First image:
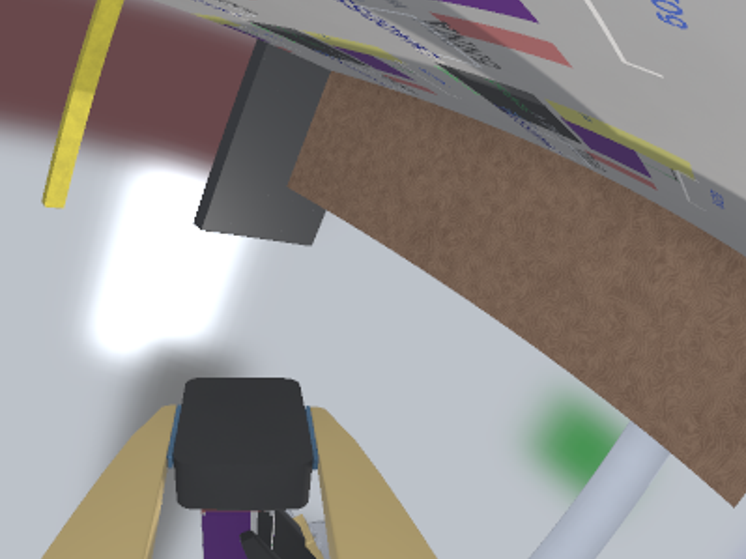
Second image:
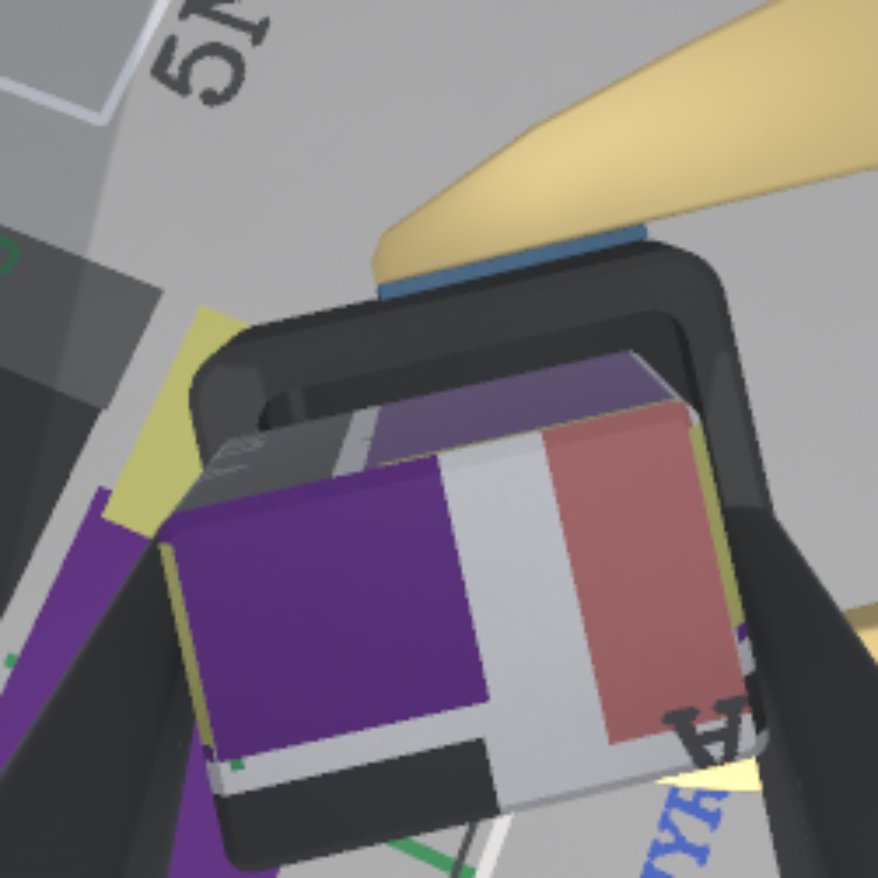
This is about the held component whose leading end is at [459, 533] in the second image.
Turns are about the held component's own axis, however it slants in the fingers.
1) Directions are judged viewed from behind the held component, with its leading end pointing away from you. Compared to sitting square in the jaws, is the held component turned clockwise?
no
